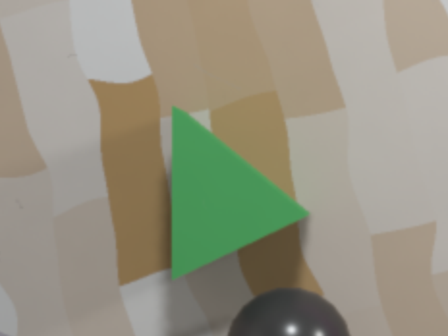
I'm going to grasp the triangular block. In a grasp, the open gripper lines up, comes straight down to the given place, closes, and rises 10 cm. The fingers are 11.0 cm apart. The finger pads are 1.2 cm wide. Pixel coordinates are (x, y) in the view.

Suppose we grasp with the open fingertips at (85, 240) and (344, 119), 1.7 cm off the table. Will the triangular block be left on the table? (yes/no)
no
